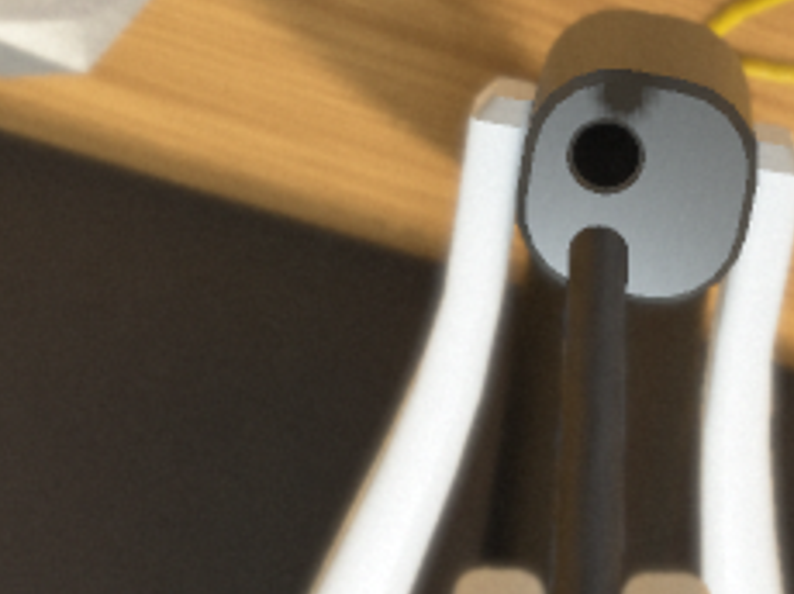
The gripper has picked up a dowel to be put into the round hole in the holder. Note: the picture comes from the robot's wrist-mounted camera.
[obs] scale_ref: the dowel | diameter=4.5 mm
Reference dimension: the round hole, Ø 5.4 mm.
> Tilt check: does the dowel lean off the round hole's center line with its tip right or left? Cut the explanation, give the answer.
Left
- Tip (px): (598, 249)
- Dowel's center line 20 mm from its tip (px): (592, 405)
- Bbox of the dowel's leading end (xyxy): [568, 223, 628, 274]
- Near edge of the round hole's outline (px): (609, 123)
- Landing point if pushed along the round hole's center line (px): (603, 192)
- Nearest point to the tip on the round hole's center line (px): (600, 210)

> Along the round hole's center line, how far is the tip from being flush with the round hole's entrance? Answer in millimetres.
Can't tell exactly when looking along the axis: roughly 3 to 23 mm. A side view would settle it.
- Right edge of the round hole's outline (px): (639, 159)
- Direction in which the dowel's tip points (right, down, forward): [0.00, -0.62, 0.79]
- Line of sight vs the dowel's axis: 32.1°
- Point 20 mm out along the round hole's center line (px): (598, 226)

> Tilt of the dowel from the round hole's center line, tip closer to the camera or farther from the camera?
Closer

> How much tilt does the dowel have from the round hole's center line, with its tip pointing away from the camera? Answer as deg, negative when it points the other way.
-15.0

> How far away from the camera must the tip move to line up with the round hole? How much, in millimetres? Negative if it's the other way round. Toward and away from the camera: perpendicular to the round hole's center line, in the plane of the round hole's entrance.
-3.0

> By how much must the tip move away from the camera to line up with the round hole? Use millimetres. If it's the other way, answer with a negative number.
-3.0
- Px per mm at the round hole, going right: 12.4
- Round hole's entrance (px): (605, 156)
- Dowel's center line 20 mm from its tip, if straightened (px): (589, 336)
